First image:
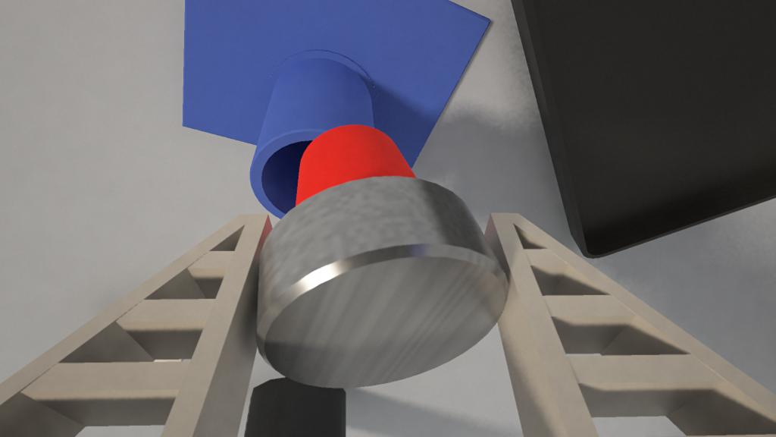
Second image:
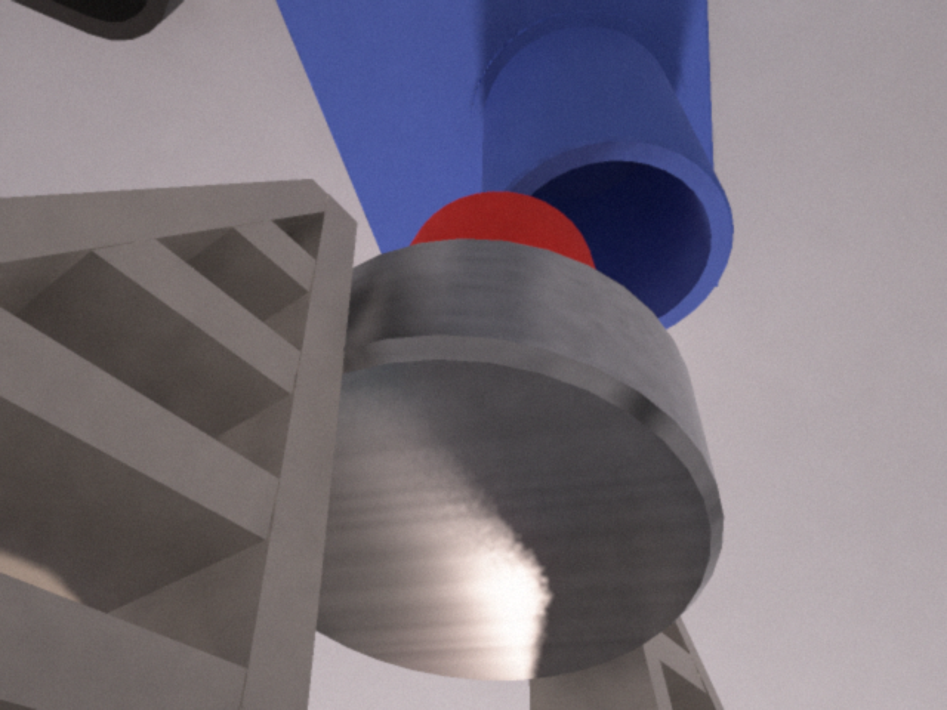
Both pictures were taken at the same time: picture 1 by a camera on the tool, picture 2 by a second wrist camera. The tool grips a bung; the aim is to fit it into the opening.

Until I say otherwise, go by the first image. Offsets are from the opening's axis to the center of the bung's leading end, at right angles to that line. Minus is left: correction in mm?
-8 mm
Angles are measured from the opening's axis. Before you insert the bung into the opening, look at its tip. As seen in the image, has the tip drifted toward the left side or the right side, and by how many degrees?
The left side, 7.3 degrees
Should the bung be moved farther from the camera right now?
Yes
